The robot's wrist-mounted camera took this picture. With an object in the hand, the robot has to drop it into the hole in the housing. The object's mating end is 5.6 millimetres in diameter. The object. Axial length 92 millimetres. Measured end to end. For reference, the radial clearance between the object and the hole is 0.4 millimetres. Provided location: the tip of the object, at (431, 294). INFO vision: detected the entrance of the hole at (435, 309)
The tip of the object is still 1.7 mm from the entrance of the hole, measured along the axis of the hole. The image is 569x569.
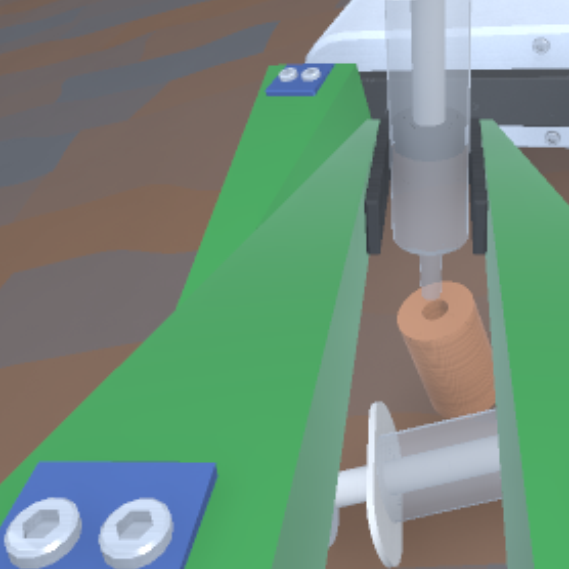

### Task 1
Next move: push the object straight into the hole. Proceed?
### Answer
No. Swing the object's back end 17° left, pivoting on its tip. Shift the object 3.6 mm to the near side. Then guide it straight in.
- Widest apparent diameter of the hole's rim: 28 px
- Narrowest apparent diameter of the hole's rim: 19 px
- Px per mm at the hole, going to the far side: 2.9
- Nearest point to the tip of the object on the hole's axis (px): (433, 304)
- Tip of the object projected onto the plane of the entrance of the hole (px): (433, 299)
